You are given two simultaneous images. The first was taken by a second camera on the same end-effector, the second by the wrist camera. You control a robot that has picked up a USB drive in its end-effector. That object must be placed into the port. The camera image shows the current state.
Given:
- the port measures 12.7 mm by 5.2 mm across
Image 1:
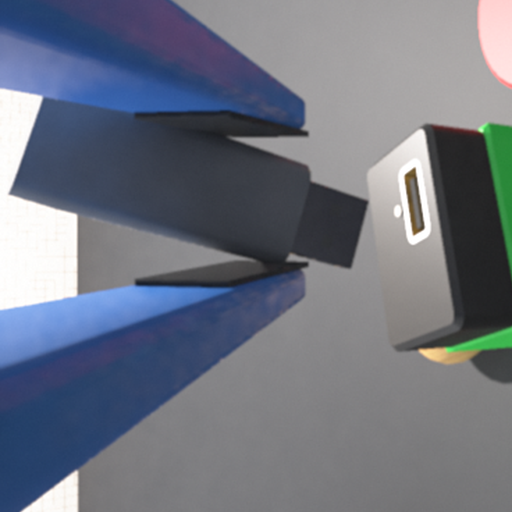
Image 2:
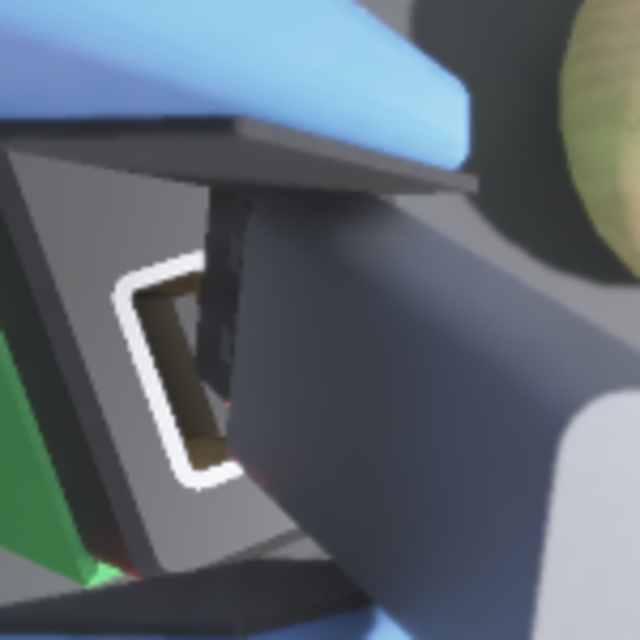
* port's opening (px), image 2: (198, 371)
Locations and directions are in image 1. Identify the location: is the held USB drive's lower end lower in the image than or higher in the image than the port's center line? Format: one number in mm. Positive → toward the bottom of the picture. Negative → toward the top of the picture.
6.3
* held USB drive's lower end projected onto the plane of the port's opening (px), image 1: (418, 235)
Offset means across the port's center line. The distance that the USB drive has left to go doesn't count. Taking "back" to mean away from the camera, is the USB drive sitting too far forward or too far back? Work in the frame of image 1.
too far forward
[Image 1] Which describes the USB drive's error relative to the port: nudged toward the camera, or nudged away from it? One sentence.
It's nudged toward the camera.
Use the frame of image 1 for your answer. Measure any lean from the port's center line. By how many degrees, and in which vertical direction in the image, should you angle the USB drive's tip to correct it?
14° up
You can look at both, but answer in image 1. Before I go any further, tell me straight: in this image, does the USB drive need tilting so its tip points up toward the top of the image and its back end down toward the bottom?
Yes
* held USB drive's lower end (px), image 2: (238, 276)
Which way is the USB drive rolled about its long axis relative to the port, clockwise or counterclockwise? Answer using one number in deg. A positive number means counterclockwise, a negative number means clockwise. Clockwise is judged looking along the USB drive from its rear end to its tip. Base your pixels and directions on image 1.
-20
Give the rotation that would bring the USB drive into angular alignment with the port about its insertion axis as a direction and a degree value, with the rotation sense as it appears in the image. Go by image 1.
anticlockwise 20 deg
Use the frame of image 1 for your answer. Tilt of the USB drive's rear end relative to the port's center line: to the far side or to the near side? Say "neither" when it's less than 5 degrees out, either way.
neither
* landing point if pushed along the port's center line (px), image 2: (170, 274)
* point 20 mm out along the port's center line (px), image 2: (312, 388)
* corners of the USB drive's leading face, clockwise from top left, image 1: (357, 200), (370, 200), (352, 269), (339, 267)
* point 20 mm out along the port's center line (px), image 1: (313, 195)
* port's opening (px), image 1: (414, 201)
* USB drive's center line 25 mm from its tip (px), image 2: (396, 399)
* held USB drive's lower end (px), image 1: (354, 234)
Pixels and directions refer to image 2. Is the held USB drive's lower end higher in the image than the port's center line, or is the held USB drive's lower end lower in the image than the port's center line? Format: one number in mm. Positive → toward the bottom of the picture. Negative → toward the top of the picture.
-6.1
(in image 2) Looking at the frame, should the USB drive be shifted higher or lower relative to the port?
Lower
